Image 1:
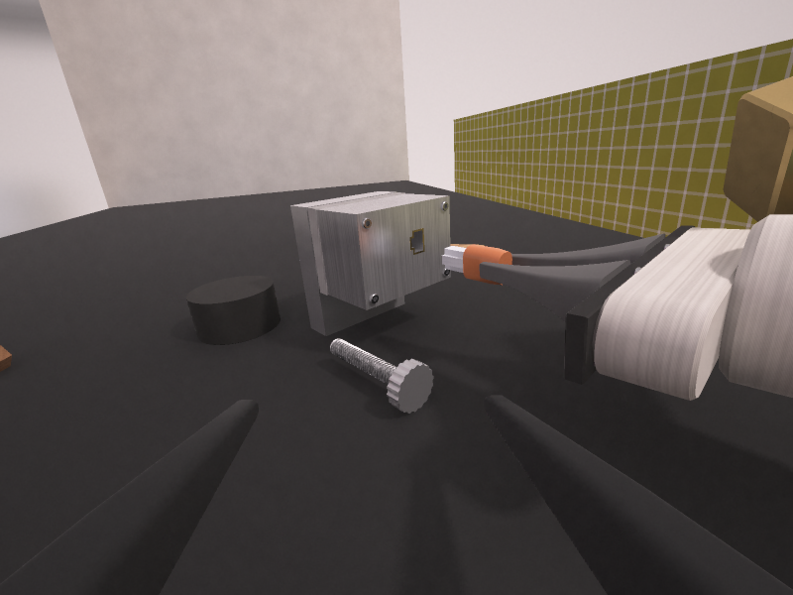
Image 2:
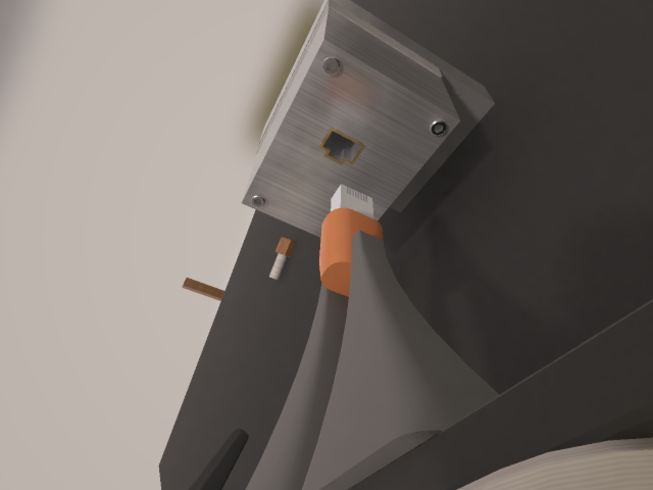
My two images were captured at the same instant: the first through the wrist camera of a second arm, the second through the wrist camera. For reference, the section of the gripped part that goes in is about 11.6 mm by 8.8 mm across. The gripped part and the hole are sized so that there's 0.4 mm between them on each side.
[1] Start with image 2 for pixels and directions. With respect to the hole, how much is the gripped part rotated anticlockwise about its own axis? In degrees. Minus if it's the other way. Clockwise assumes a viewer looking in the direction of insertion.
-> 1.3
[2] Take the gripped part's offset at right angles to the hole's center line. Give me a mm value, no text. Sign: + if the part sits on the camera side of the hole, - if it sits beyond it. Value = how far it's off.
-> -4.7
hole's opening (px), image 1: [418, 241]
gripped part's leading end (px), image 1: [448, 257]
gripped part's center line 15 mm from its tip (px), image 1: [470, 261]
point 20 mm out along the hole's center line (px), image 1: [443, 245]
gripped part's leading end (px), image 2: [351, 197]
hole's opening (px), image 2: [342, 146]
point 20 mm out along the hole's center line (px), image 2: [341, 176]
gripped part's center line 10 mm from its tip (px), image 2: [352, 217]
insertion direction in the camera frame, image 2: [0.04, -0.67, 0.74]
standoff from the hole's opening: 25.3 mm
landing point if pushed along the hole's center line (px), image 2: [351, 157]
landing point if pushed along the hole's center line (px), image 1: [416, 250]
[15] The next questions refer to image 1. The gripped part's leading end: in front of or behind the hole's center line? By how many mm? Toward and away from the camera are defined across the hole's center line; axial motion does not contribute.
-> 0.4 mm in front
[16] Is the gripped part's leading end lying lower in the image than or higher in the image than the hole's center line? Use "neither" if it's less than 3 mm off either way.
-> lower
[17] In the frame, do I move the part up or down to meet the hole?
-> up
